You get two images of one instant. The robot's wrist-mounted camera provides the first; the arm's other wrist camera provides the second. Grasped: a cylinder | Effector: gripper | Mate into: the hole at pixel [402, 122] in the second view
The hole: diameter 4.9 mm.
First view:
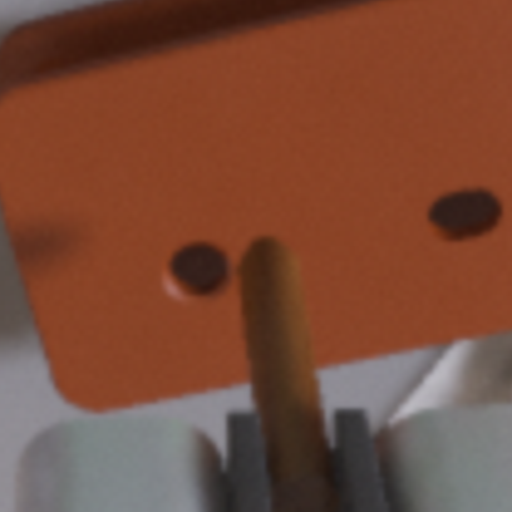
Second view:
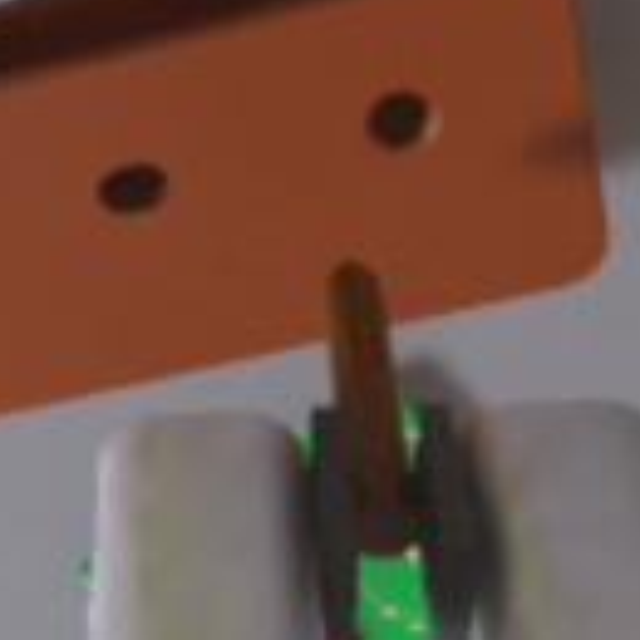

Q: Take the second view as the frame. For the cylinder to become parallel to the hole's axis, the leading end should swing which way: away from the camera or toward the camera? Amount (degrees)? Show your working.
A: If it were straight, the cylinder would be seen about 33° from end-on
It's seen about 30° from end-on
Its rear end leans 33 - 30 = 3° toward the camera, so its leading end points away from the camera
=> Toward, 3°
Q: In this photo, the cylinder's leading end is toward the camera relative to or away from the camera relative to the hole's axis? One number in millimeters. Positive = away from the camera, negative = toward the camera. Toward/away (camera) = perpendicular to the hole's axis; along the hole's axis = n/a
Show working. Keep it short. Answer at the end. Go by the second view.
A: The second view: leading end at (349, 275), hole at (402, 122)
The first view: leading end at (265, 251), hole at (197, 272)
Let g be the gap along the axis, d the offset away from the second view's camera, and s the offset to the right in the second view
s ≈ -6.5 mm
In the second view it looks 10.2 mm out along the axis: 0.49 g + 0.87 d + 0.03 s = 10.2
In the first view it looks -1.4 mm out along the axis: 0.45 g - 0.88 d + 0.17 s = -1.4
Solving: g = 10.8 mm, d = 5.9 mm
=> 5.9
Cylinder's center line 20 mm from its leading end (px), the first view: (286, 394)
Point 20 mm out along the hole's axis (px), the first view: (200, 394)
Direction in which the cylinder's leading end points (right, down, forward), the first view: [0.05, -0.59, 0.81]
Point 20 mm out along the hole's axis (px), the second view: (436, 258)
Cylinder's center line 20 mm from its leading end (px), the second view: (369, 420)
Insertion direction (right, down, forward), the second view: [0.01, -0.62, 0.78]
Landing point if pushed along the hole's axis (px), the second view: (335, 204)
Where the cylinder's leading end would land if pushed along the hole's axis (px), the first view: (260, 192)
